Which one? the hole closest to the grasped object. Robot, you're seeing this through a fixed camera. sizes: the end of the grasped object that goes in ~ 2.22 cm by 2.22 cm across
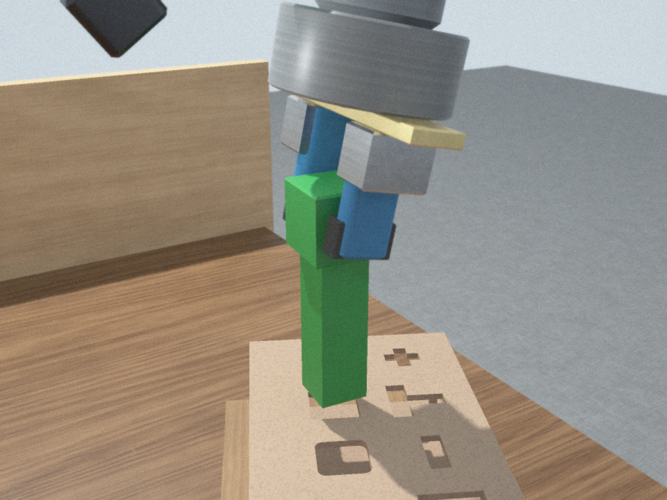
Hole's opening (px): (333, 404)
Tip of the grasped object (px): (333, 390)
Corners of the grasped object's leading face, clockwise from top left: (302, 384), (344, 373), (366, 396), (322, 408)
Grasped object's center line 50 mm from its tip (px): (333, 292)
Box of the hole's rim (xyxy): [307, 389, 360, 419]
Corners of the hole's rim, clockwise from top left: (307, 392), (354, 389), (360, 416), (311, 419)
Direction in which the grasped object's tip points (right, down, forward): [0.00, 0.93, 0.38]
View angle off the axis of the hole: 56 deg
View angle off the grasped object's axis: 57 deg
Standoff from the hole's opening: 8.7 mm
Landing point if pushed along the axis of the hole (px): (333, 406)
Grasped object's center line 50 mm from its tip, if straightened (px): (333, 292)

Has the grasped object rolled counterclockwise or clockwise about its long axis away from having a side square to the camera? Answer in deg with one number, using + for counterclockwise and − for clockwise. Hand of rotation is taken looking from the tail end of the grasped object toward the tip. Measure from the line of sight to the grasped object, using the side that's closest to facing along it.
26

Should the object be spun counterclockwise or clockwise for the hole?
Clockwise
